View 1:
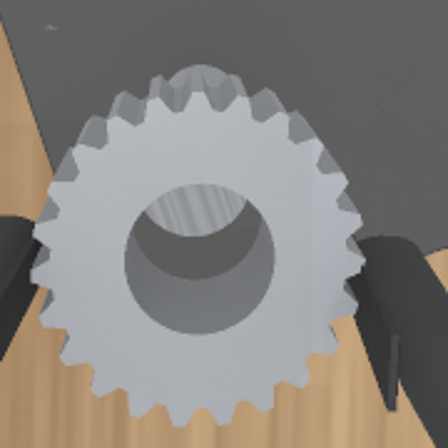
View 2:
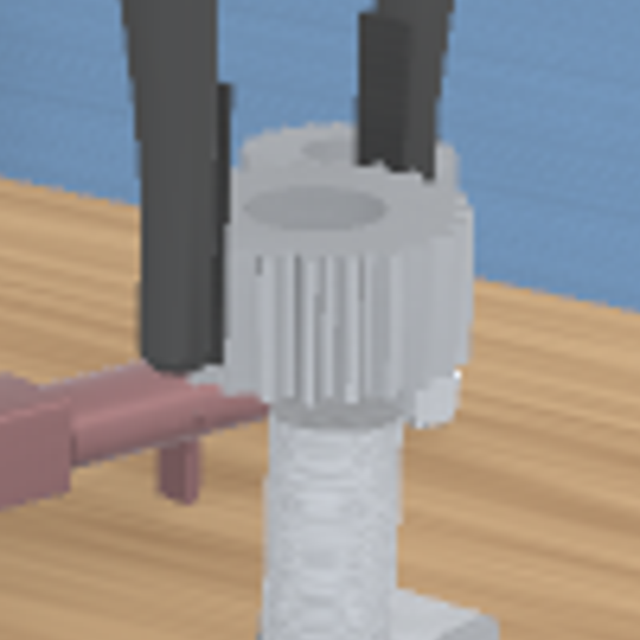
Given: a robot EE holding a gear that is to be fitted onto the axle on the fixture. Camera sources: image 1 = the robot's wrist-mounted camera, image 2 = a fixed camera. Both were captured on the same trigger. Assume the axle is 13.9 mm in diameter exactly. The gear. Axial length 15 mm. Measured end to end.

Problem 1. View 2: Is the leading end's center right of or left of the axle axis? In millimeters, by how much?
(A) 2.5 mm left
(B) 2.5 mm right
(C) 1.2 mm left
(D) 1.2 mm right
A

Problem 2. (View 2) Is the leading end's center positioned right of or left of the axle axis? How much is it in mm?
Left, 2.5 mm

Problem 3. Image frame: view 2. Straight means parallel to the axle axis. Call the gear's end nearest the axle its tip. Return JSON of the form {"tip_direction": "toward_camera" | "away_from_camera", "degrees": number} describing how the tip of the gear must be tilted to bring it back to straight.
{"tip_direction": "toward_camera", "degrees": 2}

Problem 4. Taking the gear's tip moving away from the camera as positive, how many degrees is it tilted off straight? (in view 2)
2°

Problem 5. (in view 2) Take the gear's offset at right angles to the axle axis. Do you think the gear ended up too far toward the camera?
No
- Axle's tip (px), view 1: [193, 178]
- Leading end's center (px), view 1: [196, 214]
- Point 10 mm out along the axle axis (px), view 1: [191, 200]
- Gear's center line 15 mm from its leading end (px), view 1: [199, 257]
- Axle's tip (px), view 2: [336, 410]
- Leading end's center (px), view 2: [314, 349]
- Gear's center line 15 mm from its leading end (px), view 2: [315, 212]
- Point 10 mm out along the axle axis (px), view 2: [339, 319]
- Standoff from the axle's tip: 6.4 mm
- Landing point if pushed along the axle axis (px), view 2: [312, 407]
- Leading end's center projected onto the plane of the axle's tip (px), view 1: [197, 199]
